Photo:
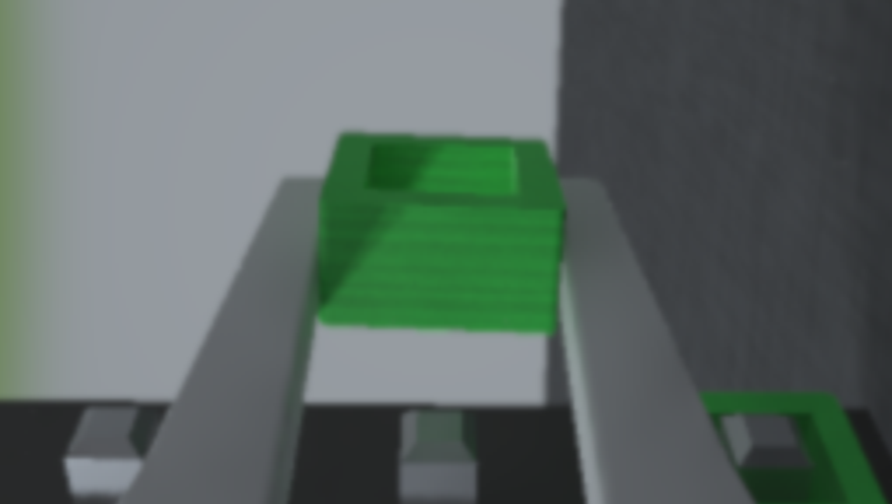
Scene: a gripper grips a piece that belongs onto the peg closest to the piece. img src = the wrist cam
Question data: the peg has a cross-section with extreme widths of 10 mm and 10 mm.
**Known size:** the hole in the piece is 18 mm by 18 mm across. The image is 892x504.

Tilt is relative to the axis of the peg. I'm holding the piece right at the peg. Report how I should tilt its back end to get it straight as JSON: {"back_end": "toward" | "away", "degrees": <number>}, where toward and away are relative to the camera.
{"back_end": "toward", "degrees": 10}
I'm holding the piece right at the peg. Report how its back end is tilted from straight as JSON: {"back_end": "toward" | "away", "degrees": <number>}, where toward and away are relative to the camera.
{"back_end": "away", "degrees": 10}
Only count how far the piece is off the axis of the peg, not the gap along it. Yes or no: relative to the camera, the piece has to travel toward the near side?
Yes
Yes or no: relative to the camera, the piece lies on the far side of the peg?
Yes
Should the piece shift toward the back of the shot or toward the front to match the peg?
Toward the front
